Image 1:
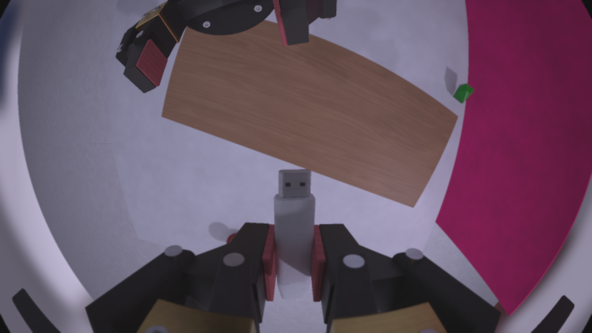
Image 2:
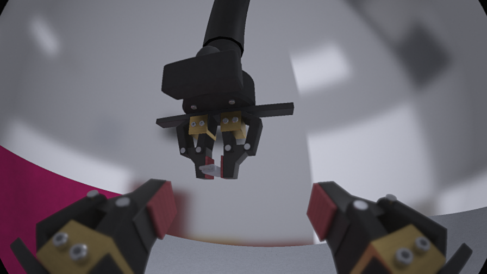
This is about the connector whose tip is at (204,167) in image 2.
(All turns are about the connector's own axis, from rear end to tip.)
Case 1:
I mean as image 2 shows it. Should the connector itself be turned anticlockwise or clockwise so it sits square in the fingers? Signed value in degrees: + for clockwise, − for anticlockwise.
+7
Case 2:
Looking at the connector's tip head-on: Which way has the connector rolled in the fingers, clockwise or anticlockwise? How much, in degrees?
anticlockwise, 7 deg
